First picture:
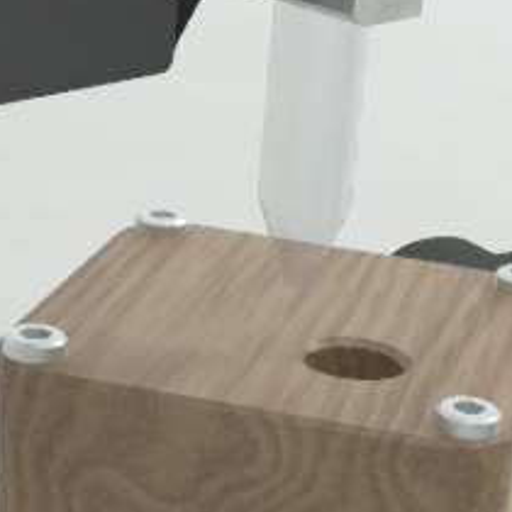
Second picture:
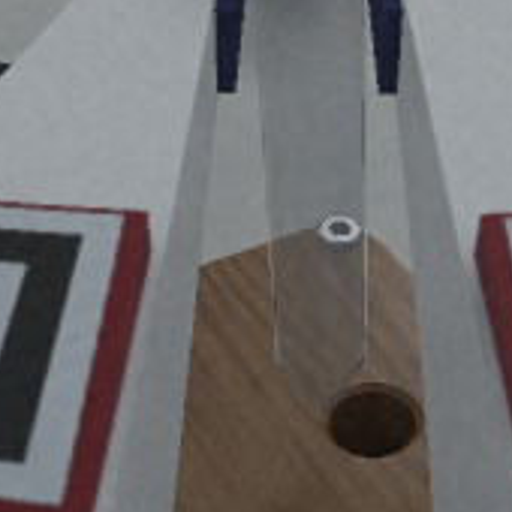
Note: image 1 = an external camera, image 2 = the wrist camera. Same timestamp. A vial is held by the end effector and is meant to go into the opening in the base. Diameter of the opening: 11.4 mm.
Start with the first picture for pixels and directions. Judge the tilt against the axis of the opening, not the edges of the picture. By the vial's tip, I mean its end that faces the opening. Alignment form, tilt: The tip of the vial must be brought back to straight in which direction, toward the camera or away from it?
The tip must be brought back 3° away from the camera.
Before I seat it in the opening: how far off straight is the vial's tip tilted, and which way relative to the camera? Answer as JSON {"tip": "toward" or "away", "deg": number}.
{"tip": "toward", "deg": 3}
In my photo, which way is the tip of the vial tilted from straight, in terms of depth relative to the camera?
Toward the camera
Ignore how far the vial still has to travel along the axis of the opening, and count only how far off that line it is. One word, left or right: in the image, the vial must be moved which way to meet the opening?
right
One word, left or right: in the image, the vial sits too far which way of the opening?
left
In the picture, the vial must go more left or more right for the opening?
More right
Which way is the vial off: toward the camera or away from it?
Away from the camera, 1.6 mm.
